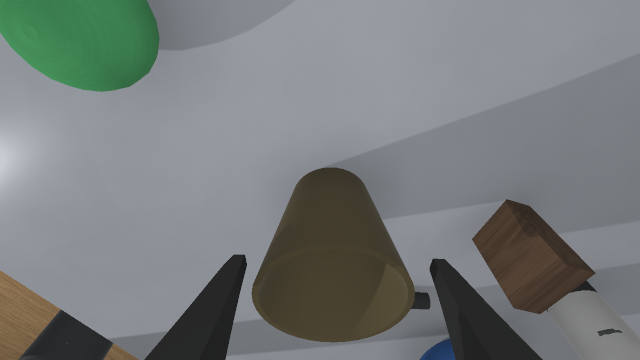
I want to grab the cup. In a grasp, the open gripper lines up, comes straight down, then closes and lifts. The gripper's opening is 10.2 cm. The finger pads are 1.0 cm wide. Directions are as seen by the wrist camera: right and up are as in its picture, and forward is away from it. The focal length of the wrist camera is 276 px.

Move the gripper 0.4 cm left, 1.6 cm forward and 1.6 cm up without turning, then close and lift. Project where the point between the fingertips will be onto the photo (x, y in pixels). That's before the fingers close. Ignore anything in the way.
(329, 227)

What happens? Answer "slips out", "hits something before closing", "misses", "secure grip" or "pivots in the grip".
secure grip

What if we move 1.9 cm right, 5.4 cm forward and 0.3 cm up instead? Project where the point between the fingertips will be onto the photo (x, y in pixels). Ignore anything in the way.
(358, 236)

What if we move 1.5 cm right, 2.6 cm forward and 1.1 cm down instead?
(358, 265)

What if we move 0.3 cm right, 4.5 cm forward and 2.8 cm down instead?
(338, 281)

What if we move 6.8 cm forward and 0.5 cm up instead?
(332, 230)

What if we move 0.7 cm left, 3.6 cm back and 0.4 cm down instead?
(327, 295)

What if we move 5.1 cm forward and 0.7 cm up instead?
(333, 231)

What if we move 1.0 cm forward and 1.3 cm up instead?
(337, 234)

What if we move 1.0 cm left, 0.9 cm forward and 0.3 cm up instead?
(320, 252)
